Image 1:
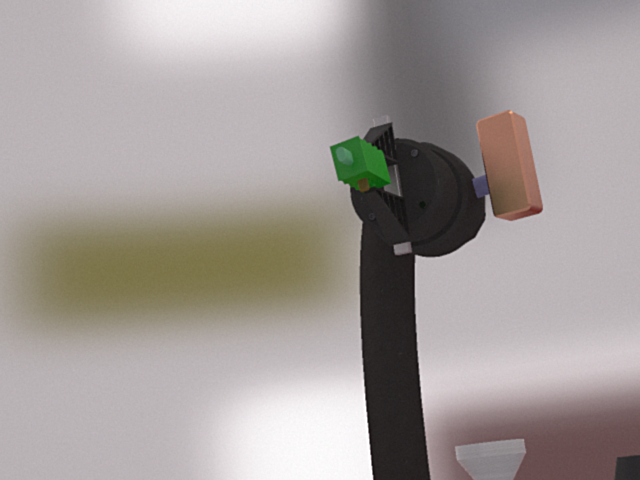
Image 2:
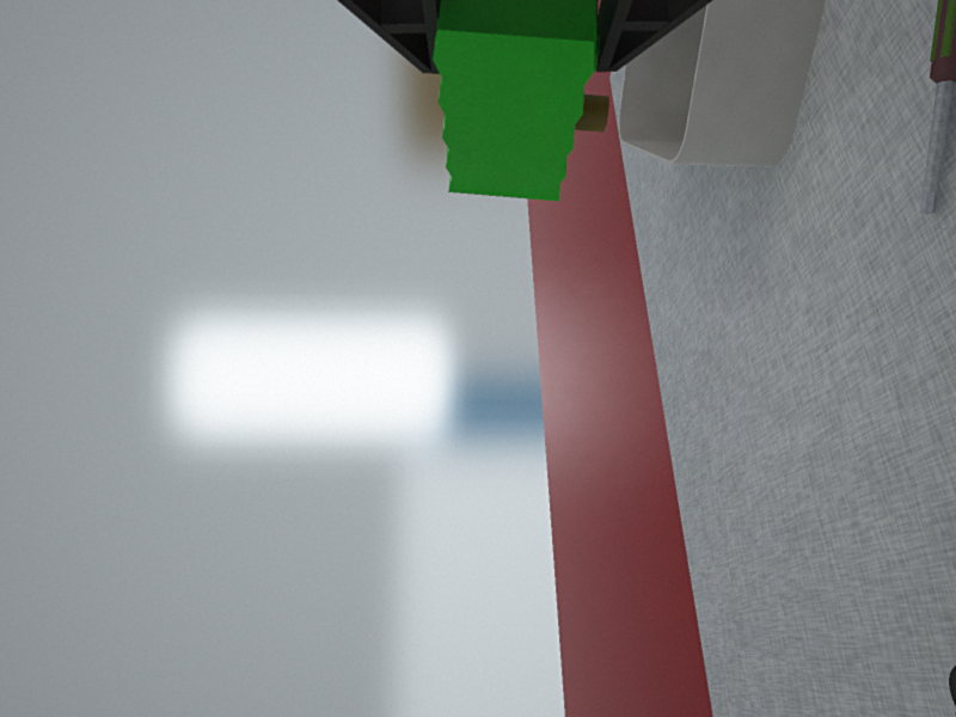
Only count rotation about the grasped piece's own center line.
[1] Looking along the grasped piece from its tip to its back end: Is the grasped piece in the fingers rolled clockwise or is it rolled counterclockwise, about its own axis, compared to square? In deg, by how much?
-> 6° counterclockwise
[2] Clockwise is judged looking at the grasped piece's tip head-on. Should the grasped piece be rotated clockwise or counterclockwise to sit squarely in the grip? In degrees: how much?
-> 6° clockwise
